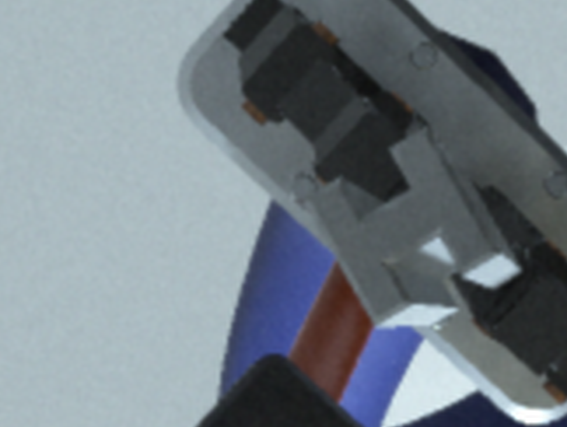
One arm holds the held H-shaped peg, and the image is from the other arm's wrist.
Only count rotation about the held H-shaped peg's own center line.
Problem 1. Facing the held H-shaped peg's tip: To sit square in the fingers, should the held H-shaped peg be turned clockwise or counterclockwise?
counterclockwise
